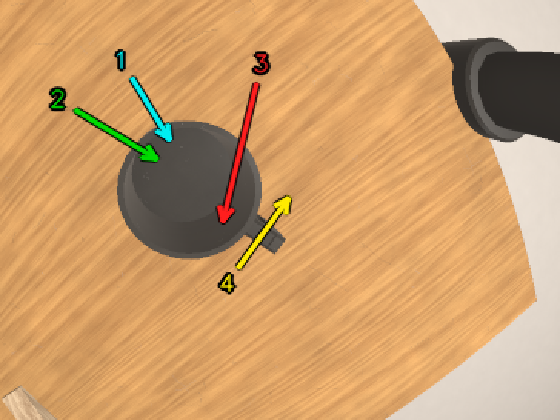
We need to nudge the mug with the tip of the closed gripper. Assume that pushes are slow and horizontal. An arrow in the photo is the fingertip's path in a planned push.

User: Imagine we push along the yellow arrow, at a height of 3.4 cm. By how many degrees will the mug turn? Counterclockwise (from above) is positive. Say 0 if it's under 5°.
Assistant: 34
